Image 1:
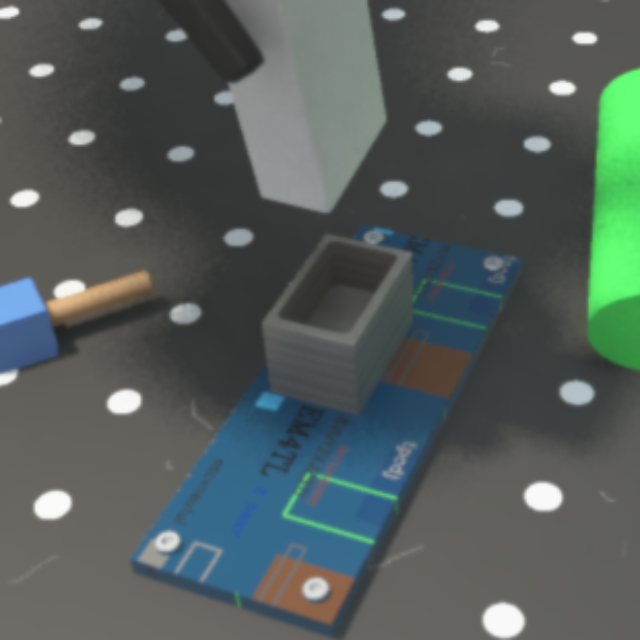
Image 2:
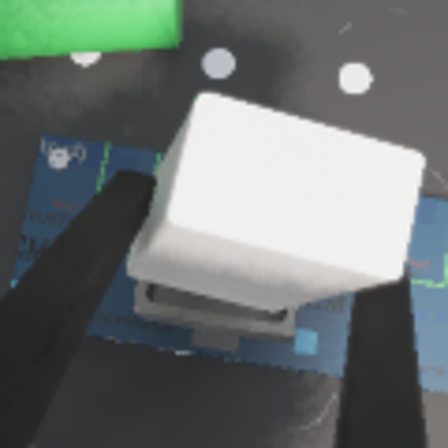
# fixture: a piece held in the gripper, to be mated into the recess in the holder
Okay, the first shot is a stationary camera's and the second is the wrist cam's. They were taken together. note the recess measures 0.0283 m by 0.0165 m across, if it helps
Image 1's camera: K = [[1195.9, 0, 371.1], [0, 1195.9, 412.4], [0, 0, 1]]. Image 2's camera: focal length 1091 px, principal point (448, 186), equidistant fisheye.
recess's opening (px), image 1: (339, 285)
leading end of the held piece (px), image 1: (324, 156)
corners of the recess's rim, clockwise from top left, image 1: (330, 239), (399, 254), (348, 335), (274, 317)
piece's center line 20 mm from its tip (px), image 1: (306, 74)
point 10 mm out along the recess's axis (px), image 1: (336, 247)
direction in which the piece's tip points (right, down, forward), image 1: [0.13, 0.56, 0.82]
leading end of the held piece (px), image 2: (211, 251)
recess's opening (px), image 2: (221, 272)
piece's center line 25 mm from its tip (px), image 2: (236, 233)
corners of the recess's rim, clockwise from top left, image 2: (159, 219), (298, 243), (285, 324), (144, 301)
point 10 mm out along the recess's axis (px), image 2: (218, 264)
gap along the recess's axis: 31.6 mm
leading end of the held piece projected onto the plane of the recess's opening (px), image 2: (221, 276)
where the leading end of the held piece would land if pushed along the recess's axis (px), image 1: (334, 285)
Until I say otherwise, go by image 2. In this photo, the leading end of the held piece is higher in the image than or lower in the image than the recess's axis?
lower
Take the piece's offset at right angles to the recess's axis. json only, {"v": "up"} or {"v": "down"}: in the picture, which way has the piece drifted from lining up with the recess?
{"v": "down"}
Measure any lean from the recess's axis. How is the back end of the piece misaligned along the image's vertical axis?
Tilted down
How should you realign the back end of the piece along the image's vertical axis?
Tilt it up
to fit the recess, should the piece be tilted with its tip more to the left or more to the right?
right
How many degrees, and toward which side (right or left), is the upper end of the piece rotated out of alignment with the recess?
11.9° to the right
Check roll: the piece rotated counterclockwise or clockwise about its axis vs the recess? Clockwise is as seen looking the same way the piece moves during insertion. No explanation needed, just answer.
clockwise
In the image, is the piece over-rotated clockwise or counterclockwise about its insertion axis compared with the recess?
clockwise
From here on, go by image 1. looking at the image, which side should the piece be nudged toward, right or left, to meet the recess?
right
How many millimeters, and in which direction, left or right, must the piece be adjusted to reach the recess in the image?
0.9 mm, right
